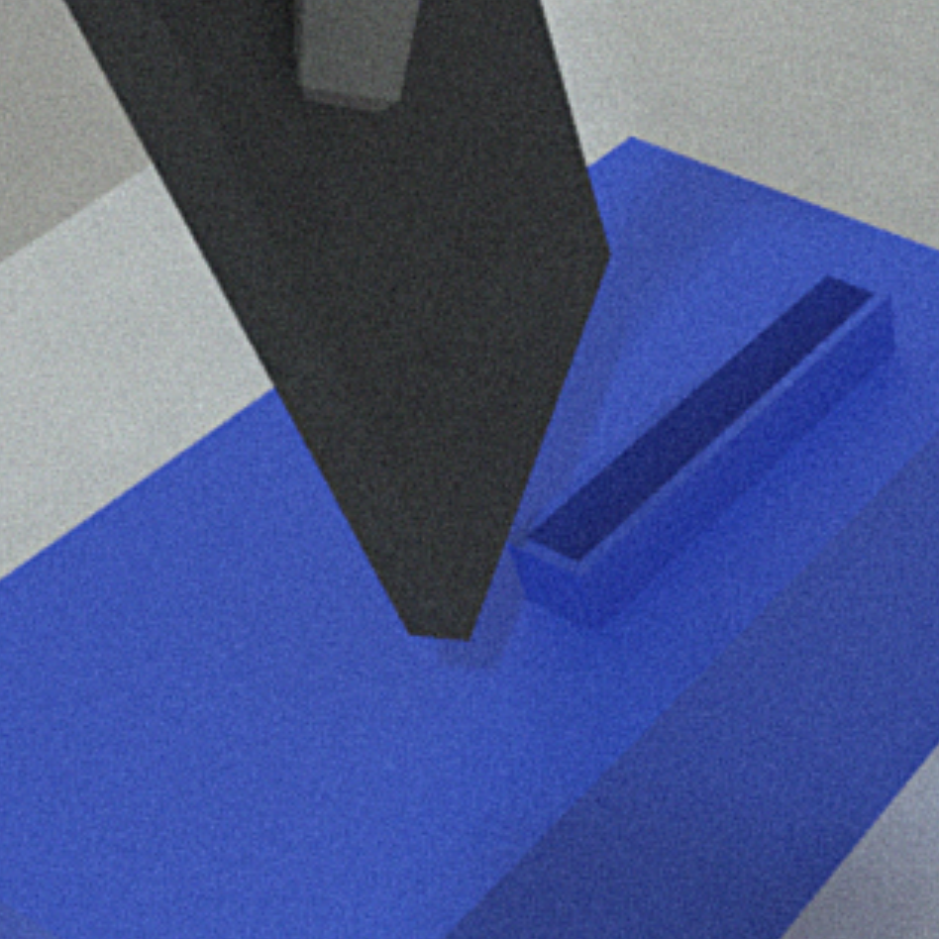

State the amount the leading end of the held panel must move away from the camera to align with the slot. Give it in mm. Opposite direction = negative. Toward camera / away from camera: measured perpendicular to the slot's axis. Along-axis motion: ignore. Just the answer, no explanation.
8.5
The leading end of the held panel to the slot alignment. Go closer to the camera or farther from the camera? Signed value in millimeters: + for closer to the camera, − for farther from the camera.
-8.5
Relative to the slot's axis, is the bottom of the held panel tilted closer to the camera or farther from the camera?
Farther
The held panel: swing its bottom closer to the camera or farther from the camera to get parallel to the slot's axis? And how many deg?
8° closer
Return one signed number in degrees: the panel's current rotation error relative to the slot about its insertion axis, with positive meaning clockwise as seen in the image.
-24
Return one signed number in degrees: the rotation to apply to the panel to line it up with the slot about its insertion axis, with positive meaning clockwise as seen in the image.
24
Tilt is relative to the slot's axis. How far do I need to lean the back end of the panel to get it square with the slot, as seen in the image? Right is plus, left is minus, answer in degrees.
2°
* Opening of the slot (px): (713, 406)
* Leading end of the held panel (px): (519, 430)
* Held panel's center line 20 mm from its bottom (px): (462, 280)
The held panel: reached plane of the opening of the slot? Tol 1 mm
No
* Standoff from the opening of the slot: 8.5 mm
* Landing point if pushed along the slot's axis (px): (538, 494)
